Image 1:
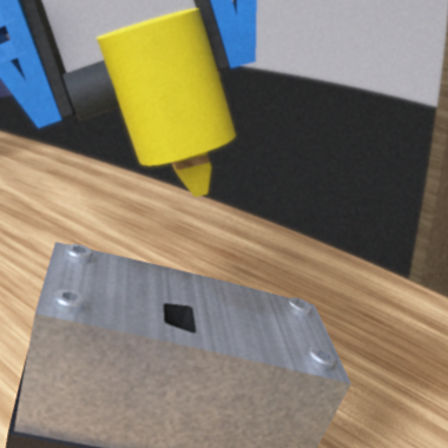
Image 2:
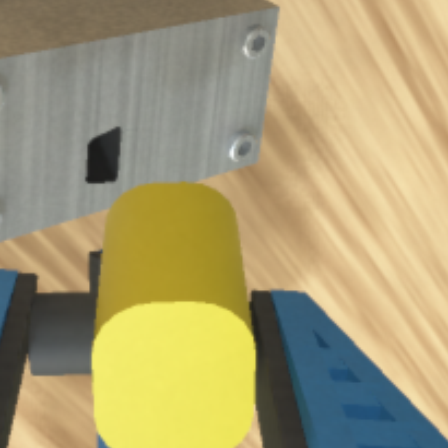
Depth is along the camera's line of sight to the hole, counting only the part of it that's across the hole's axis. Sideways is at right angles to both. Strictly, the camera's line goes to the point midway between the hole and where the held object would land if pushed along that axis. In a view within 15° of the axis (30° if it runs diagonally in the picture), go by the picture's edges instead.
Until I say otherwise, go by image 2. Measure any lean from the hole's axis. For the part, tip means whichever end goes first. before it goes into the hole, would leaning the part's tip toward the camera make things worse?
no

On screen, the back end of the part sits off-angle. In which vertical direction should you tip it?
Up

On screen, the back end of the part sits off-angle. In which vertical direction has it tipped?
Down

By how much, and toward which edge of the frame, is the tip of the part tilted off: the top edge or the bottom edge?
24° toward the top edge

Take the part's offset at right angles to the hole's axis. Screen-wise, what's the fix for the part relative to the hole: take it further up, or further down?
Take it further down on the screen.

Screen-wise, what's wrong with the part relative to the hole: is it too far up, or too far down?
It's too far up on the screen.

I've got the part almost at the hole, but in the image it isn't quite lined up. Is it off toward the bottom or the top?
top

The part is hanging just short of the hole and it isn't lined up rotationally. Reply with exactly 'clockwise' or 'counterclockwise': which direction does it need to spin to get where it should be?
clockwise

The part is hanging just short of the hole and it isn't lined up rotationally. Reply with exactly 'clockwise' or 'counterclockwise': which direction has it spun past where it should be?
counterclockwise

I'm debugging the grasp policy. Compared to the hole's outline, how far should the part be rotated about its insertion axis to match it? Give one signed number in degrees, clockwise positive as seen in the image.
5°

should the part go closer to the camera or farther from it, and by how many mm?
farther from the camera, 5.8 mm

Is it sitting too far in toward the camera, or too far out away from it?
Too far in toward the camera
